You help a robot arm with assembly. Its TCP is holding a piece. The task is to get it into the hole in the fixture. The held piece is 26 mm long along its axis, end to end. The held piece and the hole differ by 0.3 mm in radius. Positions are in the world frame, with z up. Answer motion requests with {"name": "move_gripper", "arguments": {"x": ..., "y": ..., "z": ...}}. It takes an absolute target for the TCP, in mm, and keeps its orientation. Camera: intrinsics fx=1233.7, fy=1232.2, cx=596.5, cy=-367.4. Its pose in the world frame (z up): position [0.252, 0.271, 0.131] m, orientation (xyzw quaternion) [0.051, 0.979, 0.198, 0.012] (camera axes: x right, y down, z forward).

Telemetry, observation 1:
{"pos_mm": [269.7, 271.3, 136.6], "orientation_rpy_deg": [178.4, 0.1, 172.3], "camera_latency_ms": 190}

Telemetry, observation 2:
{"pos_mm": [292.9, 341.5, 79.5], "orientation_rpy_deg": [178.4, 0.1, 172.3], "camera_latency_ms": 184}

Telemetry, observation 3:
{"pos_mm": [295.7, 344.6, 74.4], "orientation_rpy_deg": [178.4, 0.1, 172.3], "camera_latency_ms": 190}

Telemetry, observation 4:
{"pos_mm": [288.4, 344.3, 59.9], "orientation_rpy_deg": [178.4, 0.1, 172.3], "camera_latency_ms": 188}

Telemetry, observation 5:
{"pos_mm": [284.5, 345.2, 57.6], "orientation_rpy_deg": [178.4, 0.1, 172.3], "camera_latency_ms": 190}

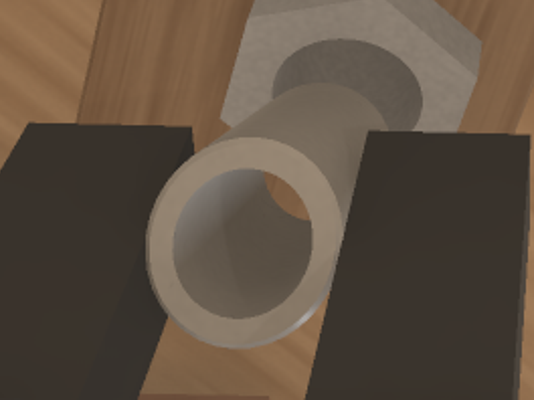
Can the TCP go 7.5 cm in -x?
{"name": "move_gripper", "arguments": {"x": 209.5, "y": 345.2, "z": 57.6}}
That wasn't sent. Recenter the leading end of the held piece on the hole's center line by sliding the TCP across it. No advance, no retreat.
{"name": "move_gripper", "arguments": {"x": 283.3, "y": 345.1, "z": 57.6}}
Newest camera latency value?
190 ms
